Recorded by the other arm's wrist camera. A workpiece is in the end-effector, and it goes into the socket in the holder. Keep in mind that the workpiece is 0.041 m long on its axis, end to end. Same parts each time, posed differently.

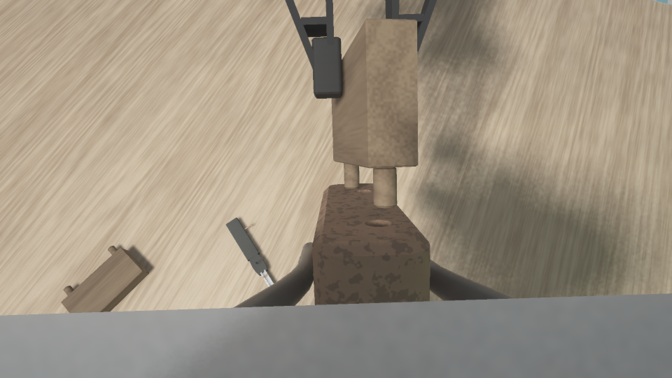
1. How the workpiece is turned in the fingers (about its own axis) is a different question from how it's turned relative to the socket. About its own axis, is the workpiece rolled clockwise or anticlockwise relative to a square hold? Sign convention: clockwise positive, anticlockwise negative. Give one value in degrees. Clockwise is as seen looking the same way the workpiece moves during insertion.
-8

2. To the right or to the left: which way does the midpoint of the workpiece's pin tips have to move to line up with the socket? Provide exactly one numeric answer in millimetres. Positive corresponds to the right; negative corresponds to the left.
+1

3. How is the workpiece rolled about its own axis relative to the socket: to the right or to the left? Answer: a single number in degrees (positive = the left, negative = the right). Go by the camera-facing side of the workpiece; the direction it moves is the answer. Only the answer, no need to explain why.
-8

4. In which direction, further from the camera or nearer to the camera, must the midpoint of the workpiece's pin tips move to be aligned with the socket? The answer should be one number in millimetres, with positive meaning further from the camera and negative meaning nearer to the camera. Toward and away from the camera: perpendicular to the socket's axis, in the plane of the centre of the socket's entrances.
-7

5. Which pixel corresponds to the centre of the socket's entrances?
(369, 203)

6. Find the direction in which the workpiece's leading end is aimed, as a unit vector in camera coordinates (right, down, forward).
[0.03, 0.99, 0.10]

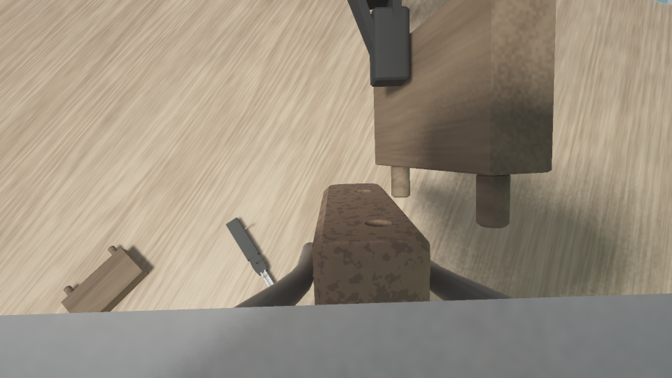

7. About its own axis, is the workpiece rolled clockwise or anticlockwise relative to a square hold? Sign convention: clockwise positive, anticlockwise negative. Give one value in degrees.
-12

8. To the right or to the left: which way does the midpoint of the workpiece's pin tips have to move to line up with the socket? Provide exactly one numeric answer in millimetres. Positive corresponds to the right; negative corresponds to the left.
-17

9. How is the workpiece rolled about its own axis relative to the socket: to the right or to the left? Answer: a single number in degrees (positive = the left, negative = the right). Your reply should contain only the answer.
-12

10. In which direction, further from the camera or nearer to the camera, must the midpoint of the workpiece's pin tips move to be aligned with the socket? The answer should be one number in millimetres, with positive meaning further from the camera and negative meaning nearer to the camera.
+12

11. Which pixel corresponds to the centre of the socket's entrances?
(369, 203)

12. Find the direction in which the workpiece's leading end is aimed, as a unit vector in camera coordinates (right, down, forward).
[0.03, 0.99, 0.10]

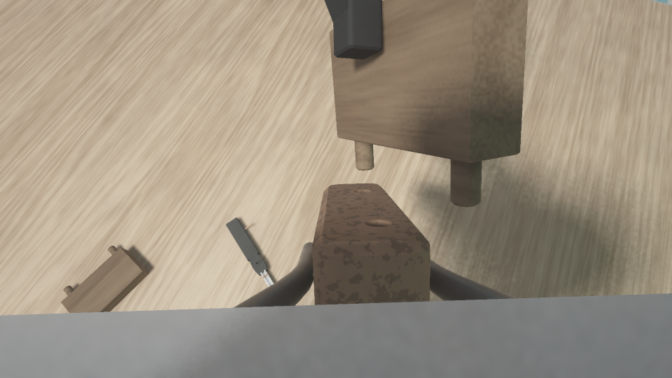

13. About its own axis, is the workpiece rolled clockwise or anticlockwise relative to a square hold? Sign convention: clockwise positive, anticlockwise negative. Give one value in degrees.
0

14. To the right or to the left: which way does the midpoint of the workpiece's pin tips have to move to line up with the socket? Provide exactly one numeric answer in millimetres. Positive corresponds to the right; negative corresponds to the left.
-9

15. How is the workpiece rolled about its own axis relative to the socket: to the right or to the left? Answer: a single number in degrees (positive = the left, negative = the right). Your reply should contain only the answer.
-22

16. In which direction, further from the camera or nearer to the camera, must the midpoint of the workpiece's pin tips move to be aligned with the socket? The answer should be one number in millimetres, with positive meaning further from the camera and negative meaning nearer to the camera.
+9

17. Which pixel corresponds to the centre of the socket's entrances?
(369, 203)

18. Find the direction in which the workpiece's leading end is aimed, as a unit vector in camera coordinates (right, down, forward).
[0.08, 0.97, 0.24]

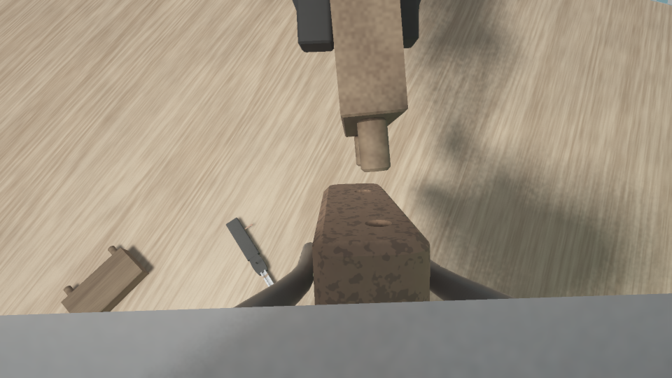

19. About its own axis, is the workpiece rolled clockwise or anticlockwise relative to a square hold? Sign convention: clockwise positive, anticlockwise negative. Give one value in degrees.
0

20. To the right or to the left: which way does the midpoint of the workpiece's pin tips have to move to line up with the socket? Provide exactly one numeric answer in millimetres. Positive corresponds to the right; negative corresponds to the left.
0

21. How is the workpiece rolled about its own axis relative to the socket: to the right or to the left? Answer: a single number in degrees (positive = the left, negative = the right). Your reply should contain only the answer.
+2

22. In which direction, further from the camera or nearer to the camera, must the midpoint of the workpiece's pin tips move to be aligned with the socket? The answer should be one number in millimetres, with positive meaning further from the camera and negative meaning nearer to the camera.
+10

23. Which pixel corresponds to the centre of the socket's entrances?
(369, 203)

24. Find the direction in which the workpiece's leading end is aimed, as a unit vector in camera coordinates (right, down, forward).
[0.09, 0.99, 0.08]

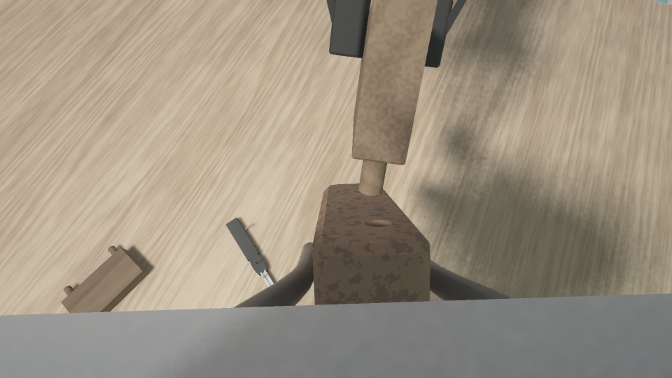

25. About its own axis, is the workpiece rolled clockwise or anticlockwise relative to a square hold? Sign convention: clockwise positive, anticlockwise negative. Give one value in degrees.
-10

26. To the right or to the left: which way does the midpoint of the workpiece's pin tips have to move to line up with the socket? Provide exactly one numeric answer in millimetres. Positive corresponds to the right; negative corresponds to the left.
0

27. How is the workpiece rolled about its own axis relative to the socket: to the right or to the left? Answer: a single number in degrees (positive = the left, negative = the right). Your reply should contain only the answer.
+3

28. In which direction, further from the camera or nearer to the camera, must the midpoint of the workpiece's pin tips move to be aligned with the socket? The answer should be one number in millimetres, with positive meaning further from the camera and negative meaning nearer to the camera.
-5

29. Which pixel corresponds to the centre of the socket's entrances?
(369, 203)

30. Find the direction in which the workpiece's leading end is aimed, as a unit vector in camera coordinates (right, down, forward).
[-0.12, 0.93, 0.34]

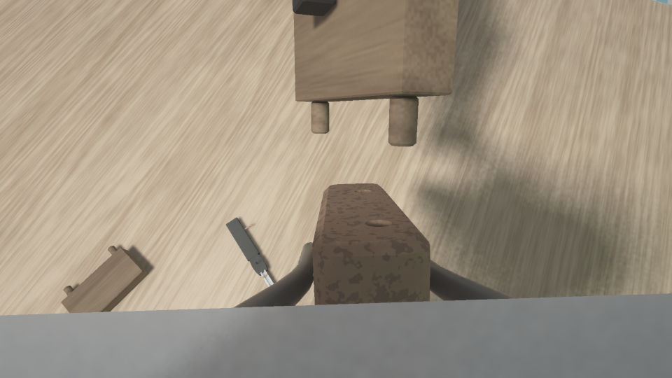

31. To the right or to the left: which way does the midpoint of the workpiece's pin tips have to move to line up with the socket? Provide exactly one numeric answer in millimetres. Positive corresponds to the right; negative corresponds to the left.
+4

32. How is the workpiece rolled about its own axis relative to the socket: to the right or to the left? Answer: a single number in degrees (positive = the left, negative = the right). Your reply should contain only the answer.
-25

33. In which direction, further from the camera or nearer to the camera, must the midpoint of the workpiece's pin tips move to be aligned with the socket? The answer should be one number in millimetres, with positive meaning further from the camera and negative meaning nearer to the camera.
+7

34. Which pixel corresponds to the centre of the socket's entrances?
(369, 203)

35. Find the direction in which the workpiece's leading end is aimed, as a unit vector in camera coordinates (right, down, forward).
[-0.01, 0.98, 0.21]

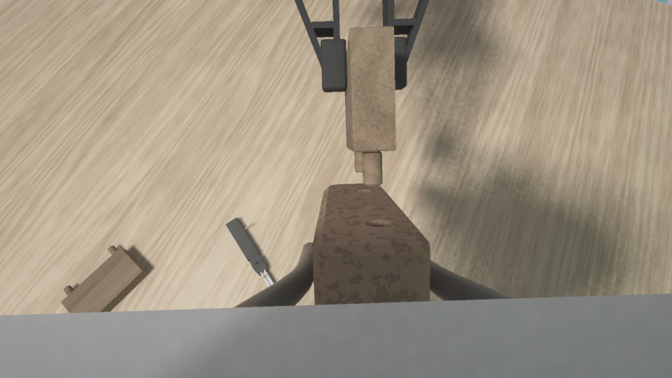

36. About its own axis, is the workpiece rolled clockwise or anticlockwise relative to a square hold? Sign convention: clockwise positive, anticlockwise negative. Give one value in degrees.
0

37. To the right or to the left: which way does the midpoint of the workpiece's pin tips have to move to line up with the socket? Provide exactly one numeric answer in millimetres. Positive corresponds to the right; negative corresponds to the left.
+1

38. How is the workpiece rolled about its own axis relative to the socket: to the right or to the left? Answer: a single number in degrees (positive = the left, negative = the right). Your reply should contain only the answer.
0

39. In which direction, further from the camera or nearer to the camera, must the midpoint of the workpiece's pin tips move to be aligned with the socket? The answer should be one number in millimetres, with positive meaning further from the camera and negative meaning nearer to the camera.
-23

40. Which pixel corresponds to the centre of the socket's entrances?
(369, 203)

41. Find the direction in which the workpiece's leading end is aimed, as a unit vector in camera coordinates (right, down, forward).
[0.04, 0.99, 0.12]

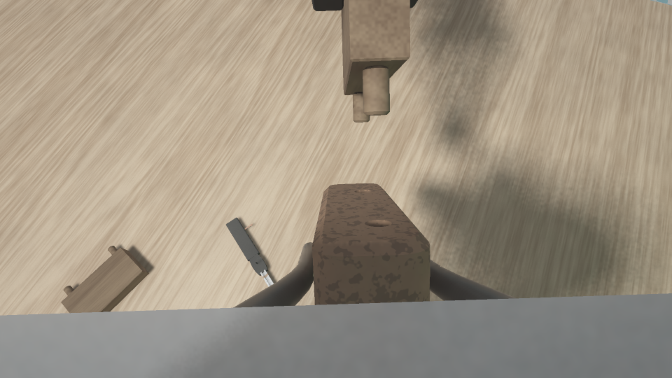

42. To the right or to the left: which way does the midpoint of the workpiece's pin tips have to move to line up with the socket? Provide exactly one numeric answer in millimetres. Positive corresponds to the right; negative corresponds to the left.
0

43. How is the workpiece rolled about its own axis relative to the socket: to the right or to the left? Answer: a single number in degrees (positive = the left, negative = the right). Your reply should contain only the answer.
0

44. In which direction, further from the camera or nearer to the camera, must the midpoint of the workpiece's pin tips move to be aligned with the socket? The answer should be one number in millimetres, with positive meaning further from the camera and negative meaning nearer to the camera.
0

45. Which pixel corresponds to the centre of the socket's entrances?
(369, 203)

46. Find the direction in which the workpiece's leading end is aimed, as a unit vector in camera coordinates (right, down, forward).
[0.03, 0.99, 0.15]
